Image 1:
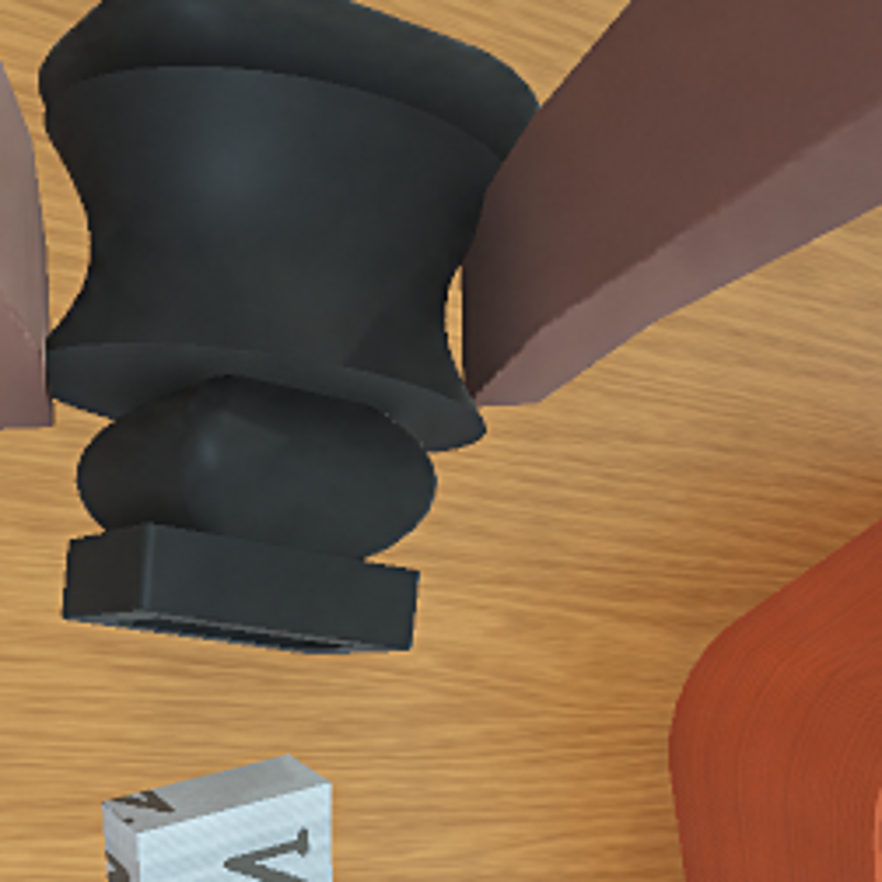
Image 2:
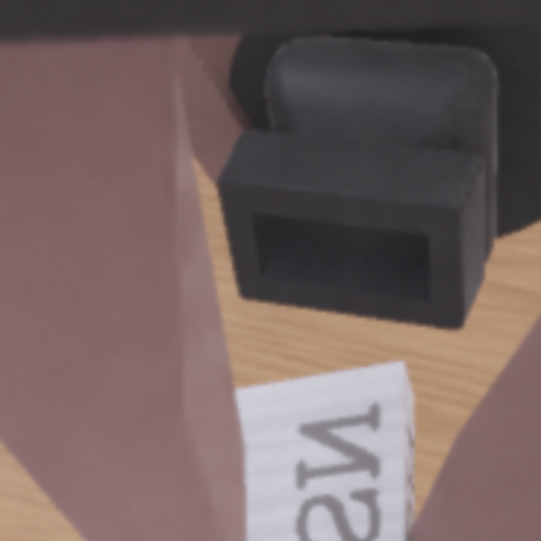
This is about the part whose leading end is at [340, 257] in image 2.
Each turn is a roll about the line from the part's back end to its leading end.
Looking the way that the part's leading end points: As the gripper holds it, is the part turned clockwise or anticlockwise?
Anticlockwise
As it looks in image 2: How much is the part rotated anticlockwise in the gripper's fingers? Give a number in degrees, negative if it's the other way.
-27
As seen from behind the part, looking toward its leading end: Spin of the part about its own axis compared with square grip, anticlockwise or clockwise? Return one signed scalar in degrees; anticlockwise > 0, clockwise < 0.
27
